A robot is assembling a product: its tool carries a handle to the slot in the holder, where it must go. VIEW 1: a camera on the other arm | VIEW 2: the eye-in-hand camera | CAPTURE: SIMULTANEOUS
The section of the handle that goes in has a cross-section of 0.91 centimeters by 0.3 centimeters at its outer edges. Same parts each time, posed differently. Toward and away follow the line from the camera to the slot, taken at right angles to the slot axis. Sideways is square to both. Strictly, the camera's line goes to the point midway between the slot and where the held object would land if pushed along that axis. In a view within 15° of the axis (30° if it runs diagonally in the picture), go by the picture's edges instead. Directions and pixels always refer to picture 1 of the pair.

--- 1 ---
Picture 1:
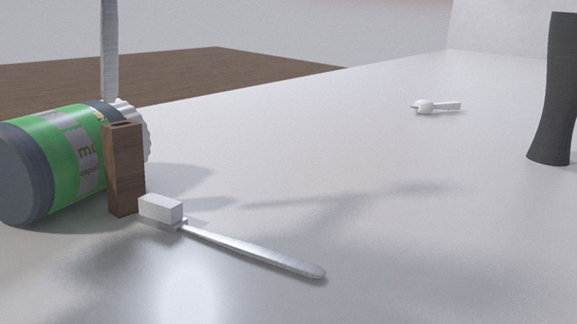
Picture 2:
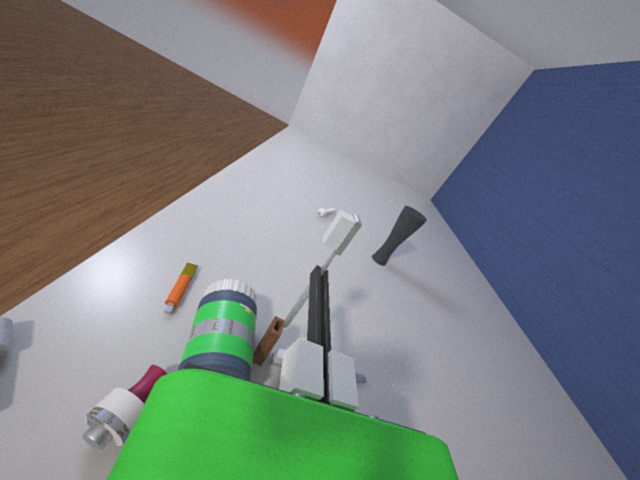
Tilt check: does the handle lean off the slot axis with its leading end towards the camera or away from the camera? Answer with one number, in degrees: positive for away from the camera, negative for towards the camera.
0
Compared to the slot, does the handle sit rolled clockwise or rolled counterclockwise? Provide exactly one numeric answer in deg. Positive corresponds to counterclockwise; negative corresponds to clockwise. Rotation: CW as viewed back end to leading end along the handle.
11
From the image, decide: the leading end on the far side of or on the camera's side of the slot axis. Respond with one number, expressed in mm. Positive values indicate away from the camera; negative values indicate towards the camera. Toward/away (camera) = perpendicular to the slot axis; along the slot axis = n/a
-6
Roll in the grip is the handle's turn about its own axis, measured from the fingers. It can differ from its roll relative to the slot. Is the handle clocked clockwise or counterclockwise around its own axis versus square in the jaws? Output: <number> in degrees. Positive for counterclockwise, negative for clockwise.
0

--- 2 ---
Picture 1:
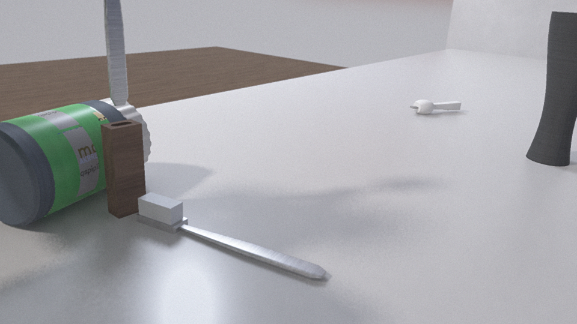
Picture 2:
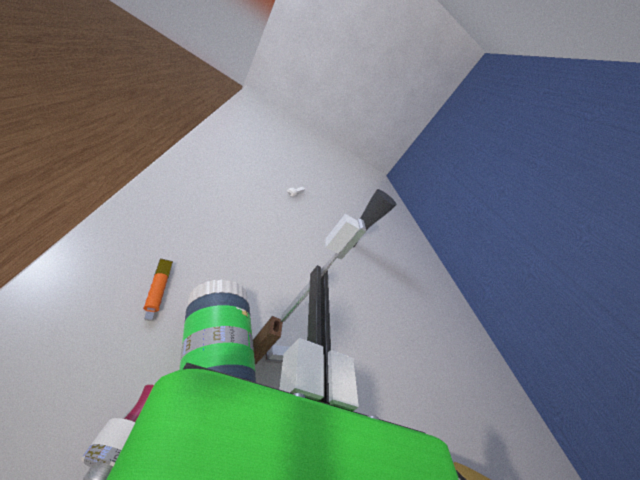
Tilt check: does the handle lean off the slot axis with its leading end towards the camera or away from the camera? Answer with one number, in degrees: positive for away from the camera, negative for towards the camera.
0
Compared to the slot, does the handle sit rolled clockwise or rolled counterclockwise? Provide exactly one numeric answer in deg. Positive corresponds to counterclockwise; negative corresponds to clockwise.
0
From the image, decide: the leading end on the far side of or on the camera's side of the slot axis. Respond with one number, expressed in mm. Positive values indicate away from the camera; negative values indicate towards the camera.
0
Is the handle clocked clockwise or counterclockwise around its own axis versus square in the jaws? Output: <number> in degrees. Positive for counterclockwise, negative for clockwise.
0

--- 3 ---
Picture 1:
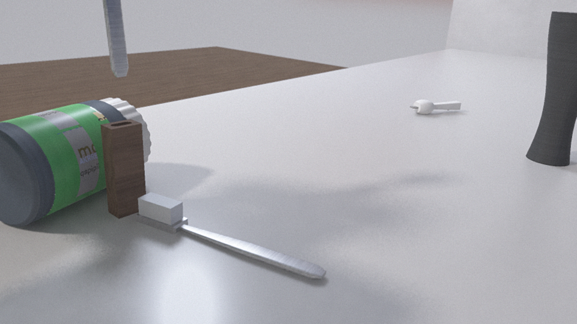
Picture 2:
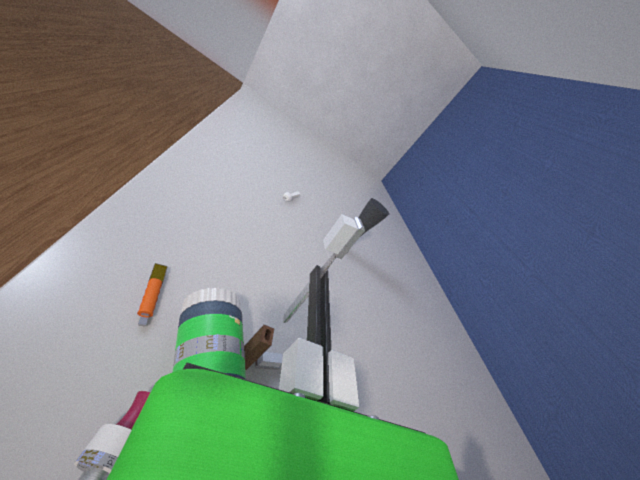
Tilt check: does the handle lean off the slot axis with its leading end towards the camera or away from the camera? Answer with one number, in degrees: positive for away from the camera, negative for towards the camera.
-4
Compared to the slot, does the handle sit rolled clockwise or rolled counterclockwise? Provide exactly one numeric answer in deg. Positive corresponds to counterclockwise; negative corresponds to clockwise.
9
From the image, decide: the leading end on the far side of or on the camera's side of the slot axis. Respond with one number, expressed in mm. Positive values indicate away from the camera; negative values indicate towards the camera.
-1
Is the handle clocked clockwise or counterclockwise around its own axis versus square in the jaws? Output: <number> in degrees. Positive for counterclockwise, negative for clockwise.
9

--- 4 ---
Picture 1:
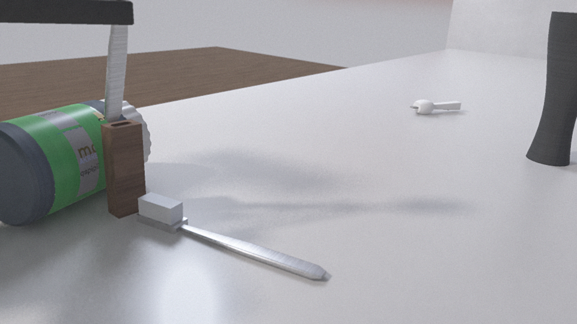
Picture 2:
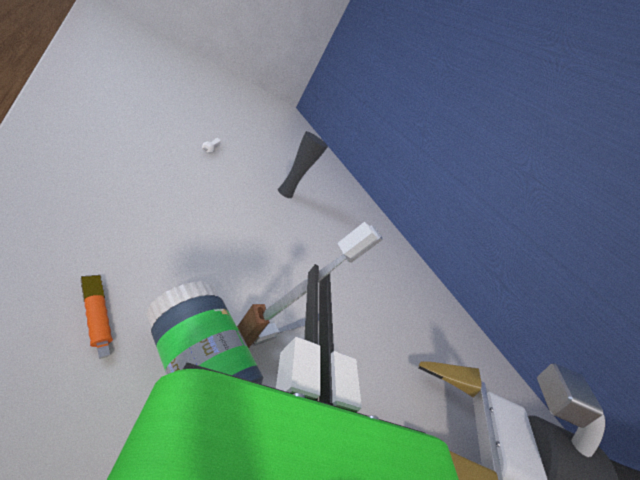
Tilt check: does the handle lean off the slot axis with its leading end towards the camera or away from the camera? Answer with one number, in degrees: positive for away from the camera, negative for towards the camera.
16
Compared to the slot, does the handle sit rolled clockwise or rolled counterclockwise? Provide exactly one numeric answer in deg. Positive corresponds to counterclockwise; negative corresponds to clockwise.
3
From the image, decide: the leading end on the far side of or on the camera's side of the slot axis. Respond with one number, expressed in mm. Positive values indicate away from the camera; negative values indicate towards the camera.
-3
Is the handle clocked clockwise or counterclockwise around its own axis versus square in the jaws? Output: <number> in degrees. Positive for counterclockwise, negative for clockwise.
29
